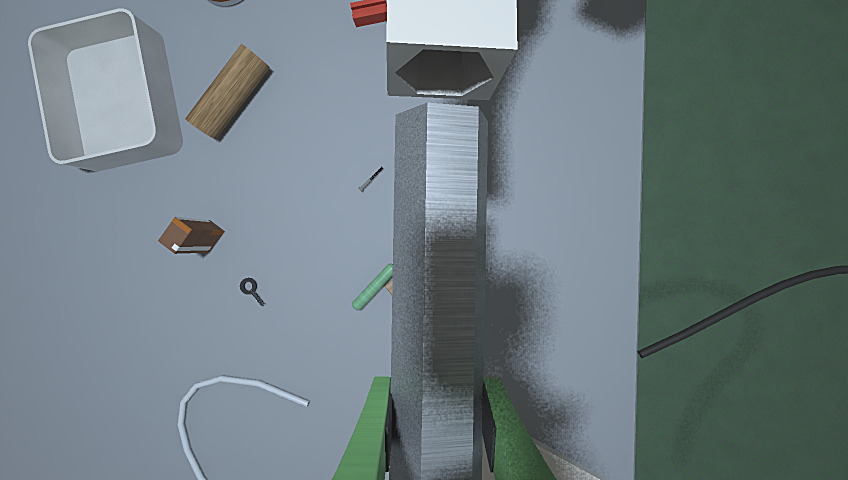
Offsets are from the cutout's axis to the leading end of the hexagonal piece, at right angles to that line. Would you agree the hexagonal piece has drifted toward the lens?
No
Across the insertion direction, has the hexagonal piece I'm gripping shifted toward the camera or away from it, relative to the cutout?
It has shifted away from the camera.
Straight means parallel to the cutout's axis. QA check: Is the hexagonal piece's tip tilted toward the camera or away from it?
The tip is tilted 5° toward the camera.
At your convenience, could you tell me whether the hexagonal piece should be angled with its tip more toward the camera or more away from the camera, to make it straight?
Away
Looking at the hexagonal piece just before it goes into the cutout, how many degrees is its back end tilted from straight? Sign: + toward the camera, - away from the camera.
-5°
